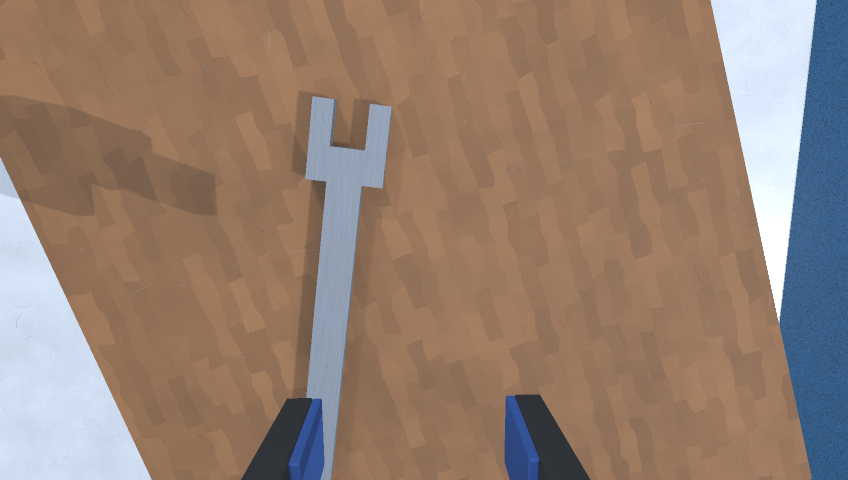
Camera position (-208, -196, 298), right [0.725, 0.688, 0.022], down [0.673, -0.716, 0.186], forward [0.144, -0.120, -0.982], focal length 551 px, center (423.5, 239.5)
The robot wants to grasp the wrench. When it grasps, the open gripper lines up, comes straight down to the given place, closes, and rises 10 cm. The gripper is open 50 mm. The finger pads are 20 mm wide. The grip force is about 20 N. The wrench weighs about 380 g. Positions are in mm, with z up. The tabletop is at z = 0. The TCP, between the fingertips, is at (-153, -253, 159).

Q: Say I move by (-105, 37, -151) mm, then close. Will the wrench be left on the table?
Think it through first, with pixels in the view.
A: Open fingertips: (264, 97) and (362, 97)
Their height above the table: 8 mm
Way in: a finger hits the wrench at (369, 103).
Answer: Yes.
